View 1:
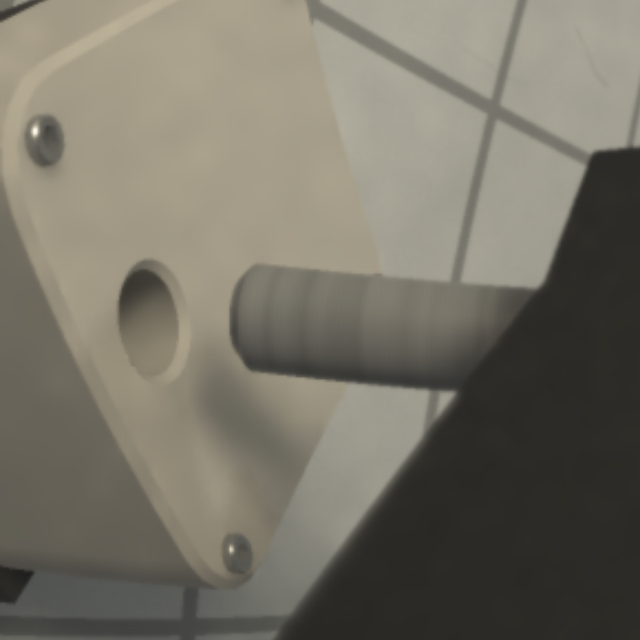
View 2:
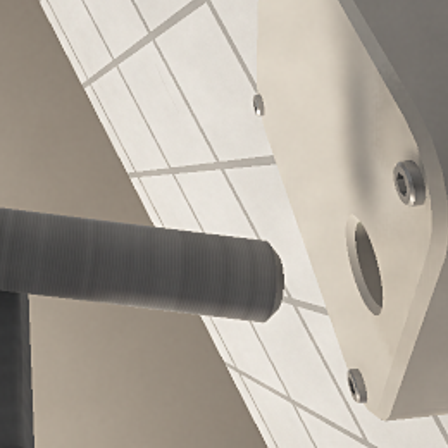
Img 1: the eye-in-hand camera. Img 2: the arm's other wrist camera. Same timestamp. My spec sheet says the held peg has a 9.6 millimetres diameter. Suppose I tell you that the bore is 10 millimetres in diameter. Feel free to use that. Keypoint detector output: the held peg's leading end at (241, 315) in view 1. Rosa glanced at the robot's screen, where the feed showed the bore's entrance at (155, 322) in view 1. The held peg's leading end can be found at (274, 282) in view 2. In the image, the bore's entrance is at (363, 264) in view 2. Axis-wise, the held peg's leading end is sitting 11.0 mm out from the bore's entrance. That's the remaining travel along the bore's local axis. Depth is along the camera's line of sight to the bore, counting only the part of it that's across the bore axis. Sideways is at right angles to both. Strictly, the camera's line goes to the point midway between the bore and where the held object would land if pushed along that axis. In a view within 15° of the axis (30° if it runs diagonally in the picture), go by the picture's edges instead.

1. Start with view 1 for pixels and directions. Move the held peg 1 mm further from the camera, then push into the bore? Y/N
No. Swing the held peg's tail end 10 deg toward the top of the picture and 13 deg nearer to the camera, pivoting on its leading end. Then make that move, and push it straight in.
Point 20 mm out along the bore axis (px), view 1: (330, 310)
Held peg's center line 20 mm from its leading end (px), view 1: (454, 337)
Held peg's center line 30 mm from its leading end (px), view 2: (33, 252)
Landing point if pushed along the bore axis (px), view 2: (364, 271)
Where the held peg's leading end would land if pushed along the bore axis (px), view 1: (150, 321)
